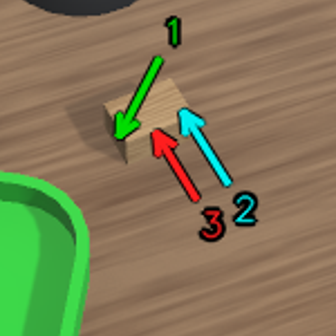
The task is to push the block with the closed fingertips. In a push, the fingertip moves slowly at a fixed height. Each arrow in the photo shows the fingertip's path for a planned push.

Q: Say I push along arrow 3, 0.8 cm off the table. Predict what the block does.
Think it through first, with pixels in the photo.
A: The push goes from (195, 198) to (156, 133).
In the photo, it goes mostly up.
The center of mass is at (149, 121).
The push's line passes through the center of mass.
Pushing up, through the center of mass, slides it with almost no turn.
Answer: It slides along with almost no turn.
